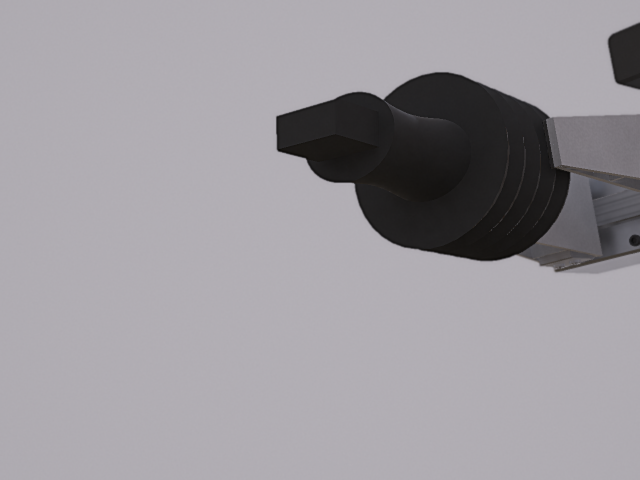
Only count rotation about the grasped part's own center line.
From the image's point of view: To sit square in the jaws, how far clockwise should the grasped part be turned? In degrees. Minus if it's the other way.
-5
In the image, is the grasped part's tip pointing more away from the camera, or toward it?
Toward
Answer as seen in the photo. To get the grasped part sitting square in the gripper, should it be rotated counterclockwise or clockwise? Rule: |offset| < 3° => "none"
Counterclockwise
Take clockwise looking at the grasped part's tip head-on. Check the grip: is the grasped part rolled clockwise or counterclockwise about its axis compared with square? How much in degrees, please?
Clockwise, 5°
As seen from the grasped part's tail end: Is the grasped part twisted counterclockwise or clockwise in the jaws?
Counterclockwise
